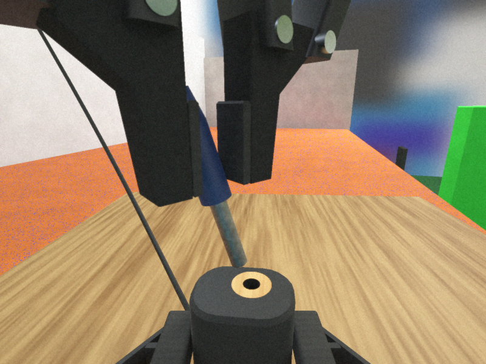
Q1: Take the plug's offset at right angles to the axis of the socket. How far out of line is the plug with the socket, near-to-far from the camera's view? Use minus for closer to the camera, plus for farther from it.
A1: -2.5 mm
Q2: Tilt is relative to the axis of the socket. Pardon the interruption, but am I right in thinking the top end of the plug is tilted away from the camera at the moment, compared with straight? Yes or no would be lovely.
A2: No
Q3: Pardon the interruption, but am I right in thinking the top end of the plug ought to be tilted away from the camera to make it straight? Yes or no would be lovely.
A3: Yes
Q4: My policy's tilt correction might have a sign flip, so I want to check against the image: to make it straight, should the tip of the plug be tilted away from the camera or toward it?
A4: The tip should be tilted toward the camera.
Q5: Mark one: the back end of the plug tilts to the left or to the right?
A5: left
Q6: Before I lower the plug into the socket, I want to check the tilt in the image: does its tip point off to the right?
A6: Yes
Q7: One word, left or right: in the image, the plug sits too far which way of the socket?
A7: left
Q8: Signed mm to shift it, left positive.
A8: -2.9 mm
